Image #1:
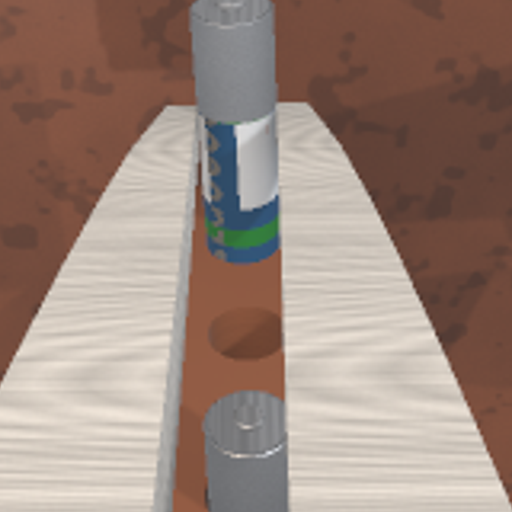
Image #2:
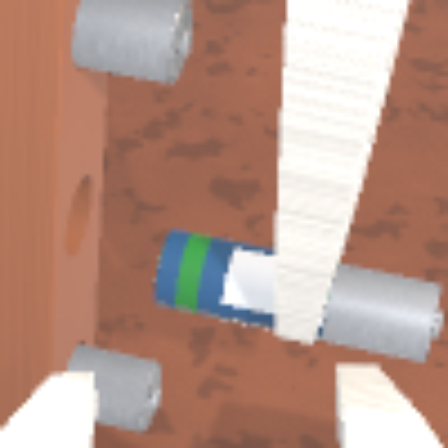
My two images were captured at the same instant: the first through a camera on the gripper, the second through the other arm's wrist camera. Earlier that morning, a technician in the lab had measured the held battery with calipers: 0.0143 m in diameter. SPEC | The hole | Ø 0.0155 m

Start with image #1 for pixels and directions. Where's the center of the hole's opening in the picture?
[247, 332]
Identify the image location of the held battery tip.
[243, 242]
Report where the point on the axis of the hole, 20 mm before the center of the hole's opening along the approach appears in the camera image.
[243, 249]
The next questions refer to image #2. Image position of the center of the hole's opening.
[79, 216]
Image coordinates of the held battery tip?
[164, 266]
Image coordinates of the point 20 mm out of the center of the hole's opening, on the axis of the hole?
[185, 239]
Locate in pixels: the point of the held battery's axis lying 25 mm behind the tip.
[297, 294]
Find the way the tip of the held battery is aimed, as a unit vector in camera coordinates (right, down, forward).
[-0.97, -0.21, 0.14]
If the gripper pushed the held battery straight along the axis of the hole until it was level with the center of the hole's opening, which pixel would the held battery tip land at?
[77, 247]
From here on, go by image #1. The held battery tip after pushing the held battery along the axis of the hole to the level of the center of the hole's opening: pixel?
[246, 309]
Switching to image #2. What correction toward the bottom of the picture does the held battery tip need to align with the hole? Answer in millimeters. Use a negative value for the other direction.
-5.6
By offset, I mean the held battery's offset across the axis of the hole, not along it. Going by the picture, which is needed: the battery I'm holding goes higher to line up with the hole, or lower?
higher
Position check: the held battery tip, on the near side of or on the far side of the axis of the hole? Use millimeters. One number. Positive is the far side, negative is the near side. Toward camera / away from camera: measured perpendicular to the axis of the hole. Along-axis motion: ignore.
4.2
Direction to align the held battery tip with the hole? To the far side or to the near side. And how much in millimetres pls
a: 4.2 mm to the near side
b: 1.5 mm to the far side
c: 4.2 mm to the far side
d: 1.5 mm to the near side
a
